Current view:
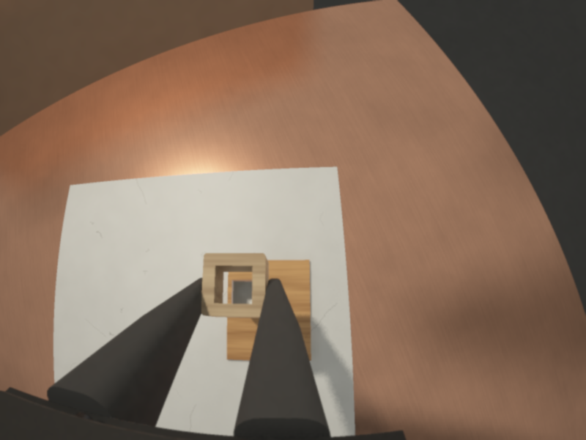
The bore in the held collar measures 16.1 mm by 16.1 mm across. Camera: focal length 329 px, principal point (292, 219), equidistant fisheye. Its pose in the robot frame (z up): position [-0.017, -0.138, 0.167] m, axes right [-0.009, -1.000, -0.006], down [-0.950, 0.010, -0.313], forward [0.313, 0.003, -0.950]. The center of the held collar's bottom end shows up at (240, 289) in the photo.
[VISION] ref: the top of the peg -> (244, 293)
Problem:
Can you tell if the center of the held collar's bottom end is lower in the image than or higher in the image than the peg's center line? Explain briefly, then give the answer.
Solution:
Leading end at (240, 289), peg at (244, 293)
Gap along the axis ≈ 11.5 mm
Pushed straight on, it lands at (243, 291)
Its miss has a component of 1.7 px up in the image
Scale that way ≈ 1.97 px/mm
Offset = 1.7 / 1.97 = 0.9 mm
So: Higher
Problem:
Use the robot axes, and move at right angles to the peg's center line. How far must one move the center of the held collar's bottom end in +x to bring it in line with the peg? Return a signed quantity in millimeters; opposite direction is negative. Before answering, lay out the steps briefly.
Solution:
Move right ≈ 0.6 mm, along [-0.01, -1.00, 0.00]
Move down in the image ≈ 0.8 mm, along [-1.00, 0.01, 0.00]
x: 0.6 × -0.01 + 0.8 × -1.0 = -0.8 mm
So: -0.8
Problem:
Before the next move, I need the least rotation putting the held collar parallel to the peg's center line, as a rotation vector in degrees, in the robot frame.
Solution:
[0, 0, 0]
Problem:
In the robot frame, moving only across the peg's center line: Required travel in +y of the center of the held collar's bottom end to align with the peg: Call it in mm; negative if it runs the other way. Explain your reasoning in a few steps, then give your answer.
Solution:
Move right ≈ 0.6 mm, along [-0.01, -1.00, 0.00]
Move down in the image ≈ 0.8 mm, along [-1.00, 0.01, 0.00]
y: 0.6 × -1.0 + 0.8 × 0.01 = -0.6 mm
So: -0.6
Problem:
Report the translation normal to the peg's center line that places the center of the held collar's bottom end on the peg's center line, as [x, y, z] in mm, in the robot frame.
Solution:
[-0.8, -0.6, 0.0]
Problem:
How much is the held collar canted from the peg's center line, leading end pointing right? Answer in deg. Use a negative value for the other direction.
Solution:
0
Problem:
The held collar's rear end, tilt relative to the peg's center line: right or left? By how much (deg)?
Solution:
0°
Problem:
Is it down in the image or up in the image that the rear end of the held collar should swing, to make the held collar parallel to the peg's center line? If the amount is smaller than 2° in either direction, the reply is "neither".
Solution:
neither
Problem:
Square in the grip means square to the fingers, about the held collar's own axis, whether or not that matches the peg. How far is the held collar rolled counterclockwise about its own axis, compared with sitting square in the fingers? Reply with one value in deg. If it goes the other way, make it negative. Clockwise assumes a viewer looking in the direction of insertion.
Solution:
0
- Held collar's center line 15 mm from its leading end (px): (234, 285)
